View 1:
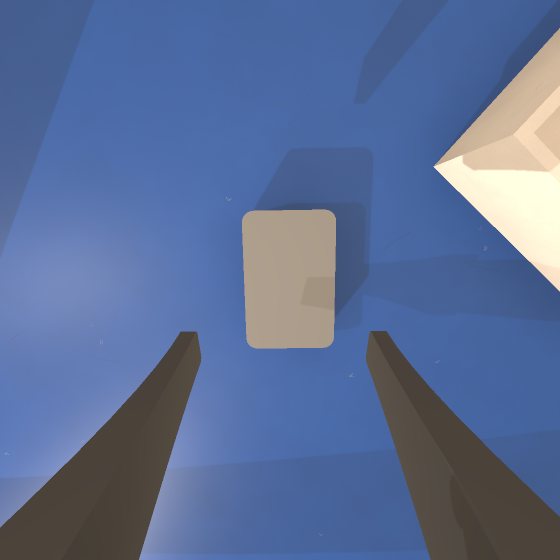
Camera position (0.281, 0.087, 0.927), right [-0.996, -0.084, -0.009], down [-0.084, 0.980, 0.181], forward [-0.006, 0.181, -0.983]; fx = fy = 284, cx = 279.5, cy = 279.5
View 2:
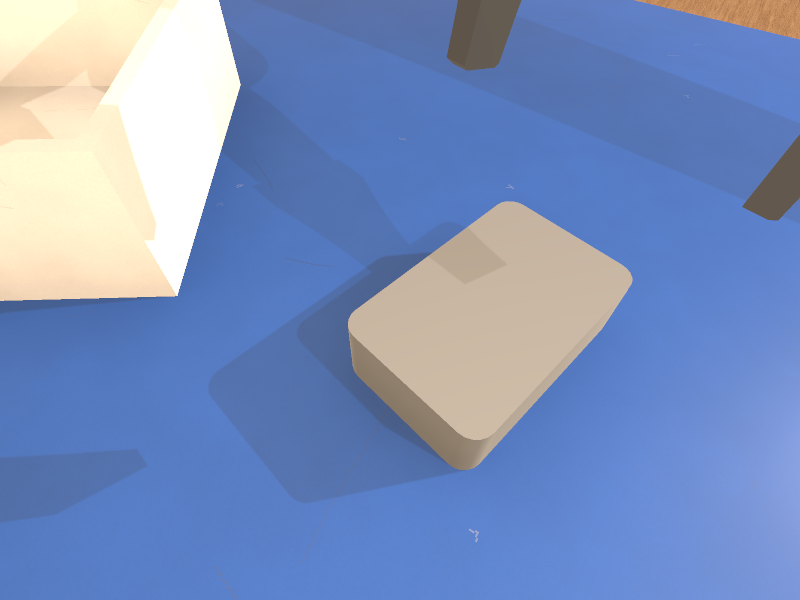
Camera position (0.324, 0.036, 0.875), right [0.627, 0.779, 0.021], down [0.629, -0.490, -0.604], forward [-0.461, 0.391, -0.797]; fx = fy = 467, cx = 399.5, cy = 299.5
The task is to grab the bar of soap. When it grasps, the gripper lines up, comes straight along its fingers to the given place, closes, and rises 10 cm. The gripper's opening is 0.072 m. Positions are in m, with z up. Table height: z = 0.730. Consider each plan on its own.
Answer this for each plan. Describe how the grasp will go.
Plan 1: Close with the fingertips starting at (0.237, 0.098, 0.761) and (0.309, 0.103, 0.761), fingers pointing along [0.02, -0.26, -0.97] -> The fingers miss it, and close on air.
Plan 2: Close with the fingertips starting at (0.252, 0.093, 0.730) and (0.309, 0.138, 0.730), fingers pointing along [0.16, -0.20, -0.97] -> A finger hits the bar of soap on the way in.
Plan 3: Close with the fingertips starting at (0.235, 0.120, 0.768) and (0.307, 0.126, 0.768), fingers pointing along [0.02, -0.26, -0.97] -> The fingers miss it, and close on air.
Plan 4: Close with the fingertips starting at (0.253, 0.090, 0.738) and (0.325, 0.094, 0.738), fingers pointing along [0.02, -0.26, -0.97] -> A finger hits the bar of soap on the way in.
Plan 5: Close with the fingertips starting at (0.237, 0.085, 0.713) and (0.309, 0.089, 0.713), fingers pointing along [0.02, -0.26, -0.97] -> A finger hits the table on the way in.
